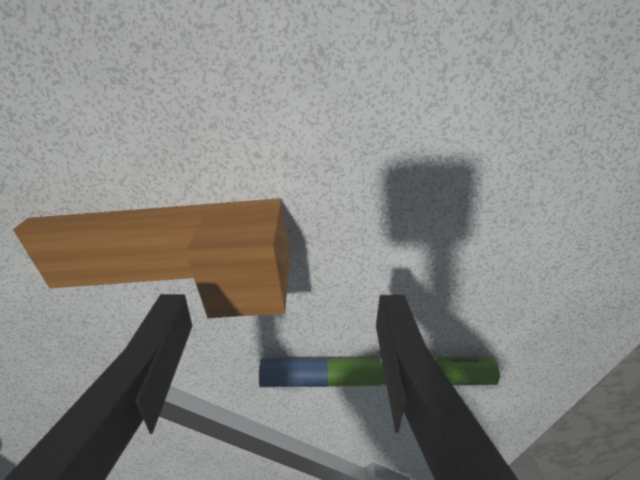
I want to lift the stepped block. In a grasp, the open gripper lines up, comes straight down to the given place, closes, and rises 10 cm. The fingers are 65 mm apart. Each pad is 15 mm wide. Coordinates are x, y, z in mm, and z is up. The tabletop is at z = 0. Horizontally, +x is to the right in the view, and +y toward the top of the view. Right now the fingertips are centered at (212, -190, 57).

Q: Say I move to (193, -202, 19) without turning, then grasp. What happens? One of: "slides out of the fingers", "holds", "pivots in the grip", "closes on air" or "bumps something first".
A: holds

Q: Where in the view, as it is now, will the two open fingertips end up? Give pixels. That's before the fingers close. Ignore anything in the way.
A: (175, 270) and (321, 271)

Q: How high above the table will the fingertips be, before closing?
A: 19 mm
